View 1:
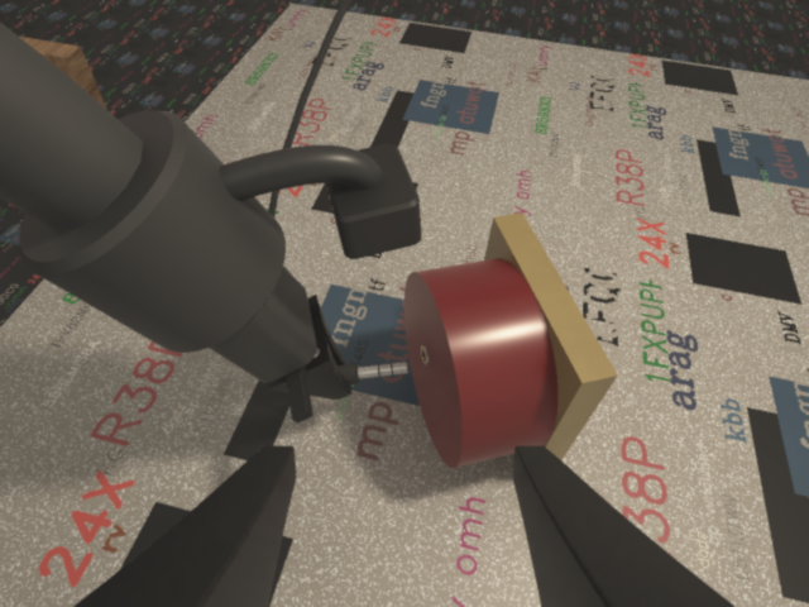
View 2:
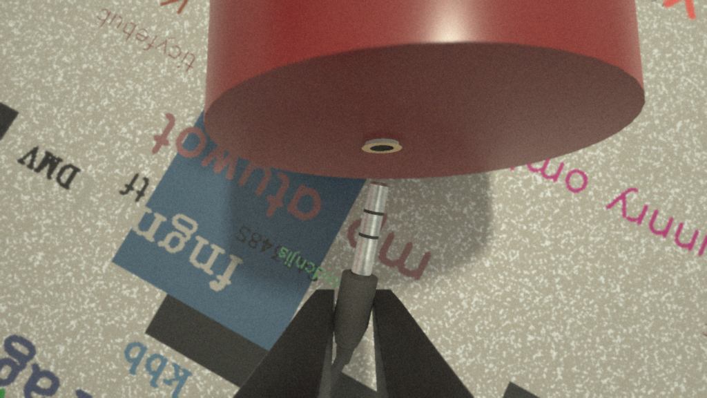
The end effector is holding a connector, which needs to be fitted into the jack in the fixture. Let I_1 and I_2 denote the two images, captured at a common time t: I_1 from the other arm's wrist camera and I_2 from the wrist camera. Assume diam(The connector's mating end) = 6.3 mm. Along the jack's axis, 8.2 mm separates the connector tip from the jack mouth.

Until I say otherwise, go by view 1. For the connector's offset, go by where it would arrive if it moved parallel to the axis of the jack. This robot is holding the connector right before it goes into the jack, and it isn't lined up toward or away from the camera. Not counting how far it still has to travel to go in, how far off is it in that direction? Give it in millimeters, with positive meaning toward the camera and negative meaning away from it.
-8.2 mm
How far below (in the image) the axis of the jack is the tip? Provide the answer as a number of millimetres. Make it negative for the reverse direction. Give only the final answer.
+5.1
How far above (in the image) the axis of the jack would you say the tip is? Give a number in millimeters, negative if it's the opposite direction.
-5.1
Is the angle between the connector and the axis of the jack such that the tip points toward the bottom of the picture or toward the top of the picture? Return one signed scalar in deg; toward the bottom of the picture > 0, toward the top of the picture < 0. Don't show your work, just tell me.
+4
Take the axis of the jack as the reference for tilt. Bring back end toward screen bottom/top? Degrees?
Toward screen bottom, 4°
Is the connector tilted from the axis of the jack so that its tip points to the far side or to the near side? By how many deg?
Near side, 15 degrees
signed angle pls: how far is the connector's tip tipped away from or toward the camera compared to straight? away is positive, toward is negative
-15°
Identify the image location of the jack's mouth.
(423, 355)
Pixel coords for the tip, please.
(408, 367)
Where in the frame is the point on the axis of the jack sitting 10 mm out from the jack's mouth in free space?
(406, 358)
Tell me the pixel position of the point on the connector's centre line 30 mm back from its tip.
(357, 373)
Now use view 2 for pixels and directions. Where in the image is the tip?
(379, 182)
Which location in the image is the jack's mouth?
(381, 148)
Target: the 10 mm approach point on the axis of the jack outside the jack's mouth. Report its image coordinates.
(382, 182)
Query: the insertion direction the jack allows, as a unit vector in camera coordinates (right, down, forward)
[0.00, -0.99, 0.12]
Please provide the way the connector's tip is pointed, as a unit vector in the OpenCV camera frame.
[0.20, -0.98, -0.06]
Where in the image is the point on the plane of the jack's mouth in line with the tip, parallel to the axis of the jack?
(379, 156)
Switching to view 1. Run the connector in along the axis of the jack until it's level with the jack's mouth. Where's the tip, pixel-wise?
(422, 364)
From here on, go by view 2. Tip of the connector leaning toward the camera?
Yes
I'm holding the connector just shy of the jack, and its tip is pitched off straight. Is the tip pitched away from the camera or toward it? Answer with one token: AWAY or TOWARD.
TOWARD
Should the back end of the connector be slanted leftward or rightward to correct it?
It should be slanted rightward.
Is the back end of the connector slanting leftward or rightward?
It slants leftward.
